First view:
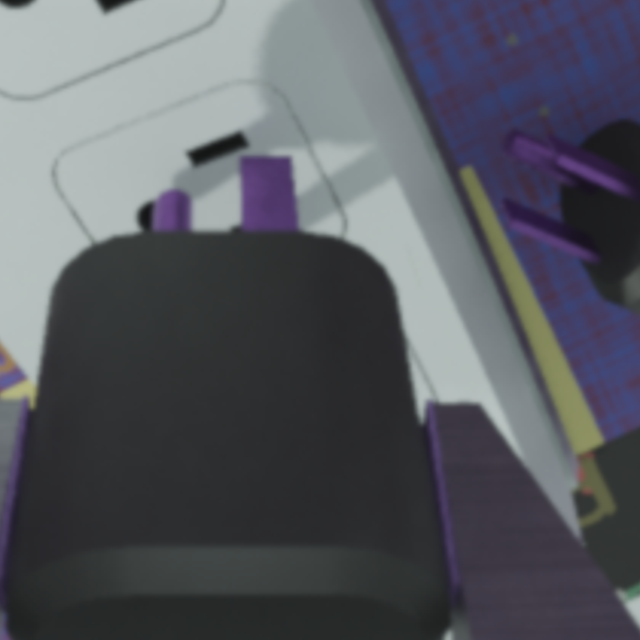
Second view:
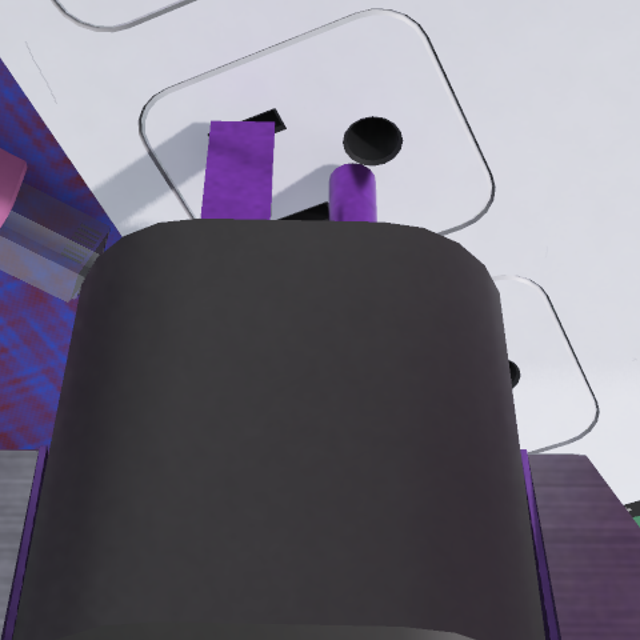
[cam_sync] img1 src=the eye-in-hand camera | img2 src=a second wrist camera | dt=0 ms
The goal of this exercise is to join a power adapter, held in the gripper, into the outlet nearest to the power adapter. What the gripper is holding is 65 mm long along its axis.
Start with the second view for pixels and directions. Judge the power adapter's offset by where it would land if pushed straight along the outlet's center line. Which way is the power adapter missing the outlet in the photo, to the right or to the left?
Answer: It's missing it to the left.
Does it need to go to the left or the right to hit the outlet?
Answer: right
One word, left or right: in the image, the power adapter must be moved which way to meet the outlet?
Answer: right
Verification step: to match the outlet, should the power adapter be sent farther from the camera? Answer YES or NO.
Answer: NO
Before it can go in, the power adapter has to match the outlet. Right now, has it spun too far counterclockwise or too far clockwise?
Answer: clockwise
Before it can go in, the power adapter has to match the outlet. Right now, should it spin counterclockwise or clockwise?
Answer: counterclockwise
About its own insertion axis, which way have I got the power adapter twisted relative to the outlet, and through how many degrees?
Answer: Clockwise, through 25 degrees.
